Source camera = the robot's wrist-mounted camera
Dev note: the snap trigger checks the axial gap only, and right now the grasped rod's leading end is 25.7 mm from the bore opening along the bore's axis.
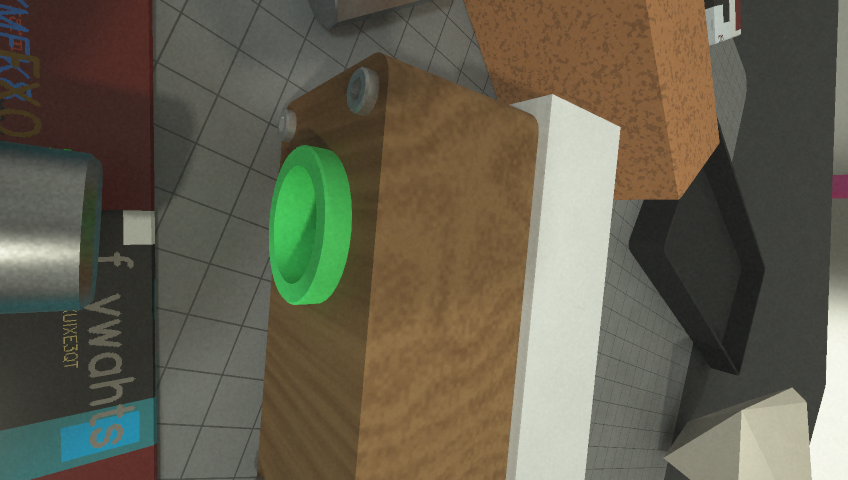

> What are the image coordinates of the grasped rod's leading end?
x=97, y=232

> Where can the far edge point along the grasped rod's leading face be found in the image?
x=100, y=230

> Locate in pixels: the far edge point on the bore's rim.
x=274, y=224

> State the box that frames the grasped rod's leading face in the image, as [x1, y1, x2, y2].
[92, 163, 102, 300]

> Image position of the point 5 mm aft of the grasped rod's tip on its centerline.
x=43, y=229

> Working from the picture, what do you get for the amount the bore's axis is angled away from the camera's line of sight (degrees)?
71 degrees

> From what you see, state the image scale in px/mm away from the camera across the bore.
2.0

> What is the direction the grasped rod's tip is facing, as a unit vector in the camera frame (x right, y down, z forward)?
[0.78, 0.05, 0.62]

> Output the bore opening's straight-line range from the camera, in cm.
7.1 cm

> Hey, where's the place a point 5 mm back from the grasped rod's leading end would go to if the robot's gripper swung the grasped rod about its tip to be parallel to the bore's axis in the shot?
x=43, y=229

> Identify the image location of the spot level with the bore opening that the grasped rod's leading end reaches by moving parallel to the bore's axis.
x=294, y=241

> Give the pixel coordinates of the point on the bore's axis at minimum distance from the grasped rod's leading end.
x=99, y=210

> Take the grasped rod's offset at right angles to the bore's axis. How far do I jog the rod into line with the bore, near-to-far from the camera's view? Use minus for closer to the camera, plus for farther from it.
+1 mm

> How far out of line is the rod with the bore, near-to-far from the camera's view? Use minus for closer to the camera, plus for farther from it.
-1 mm

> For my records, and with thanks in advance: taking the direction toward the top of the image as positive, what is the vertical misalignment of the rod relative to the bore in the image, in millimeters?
-3 mm

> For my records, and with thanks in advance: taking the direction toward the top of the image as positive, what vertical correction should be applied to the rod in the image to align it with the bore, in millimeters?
+3 mm
